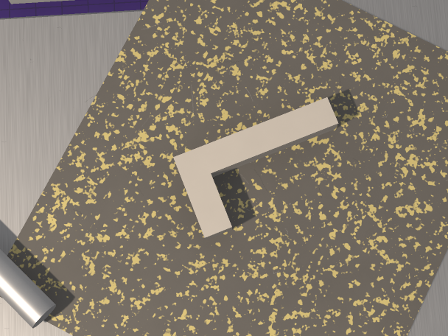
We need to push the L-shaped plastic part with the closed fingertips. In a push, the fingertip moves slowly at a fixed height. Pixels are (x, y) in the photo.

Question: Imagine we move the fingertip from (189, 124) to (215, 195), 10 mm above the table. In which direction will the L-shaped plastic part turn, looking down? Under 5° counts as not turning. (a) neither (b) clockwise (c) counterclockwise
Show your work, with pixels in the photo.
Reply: In the photo, it goes mostly down.
The center of mass is at (243, 159).
The push's line passes left of the center of mass.
Pushing down, left of the center of mass, turns it counterclockwise.
Answer: c
